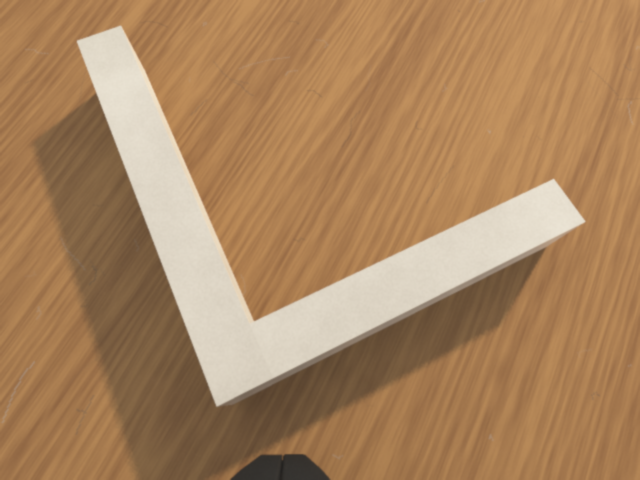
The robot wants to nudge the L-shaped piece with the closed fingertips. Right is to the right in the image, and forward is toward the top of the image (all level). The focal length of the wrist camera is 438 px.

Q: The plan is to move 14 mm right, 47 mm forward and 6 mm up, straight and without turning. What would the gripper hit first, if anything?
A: The L-shaped piece

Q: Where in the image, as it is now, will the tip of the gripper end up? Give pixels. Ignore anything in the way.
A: (329, 303)

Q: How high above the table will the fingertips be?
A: 14 mm

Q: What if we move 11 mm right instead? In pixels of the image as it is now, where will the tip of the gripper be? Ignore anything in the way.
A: (320, 458)

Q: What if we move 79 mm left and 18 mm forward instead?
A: (33, 394)

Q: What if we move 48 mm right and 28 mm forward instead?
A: (433, 362)

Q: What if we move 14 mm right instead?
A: (328, 458)
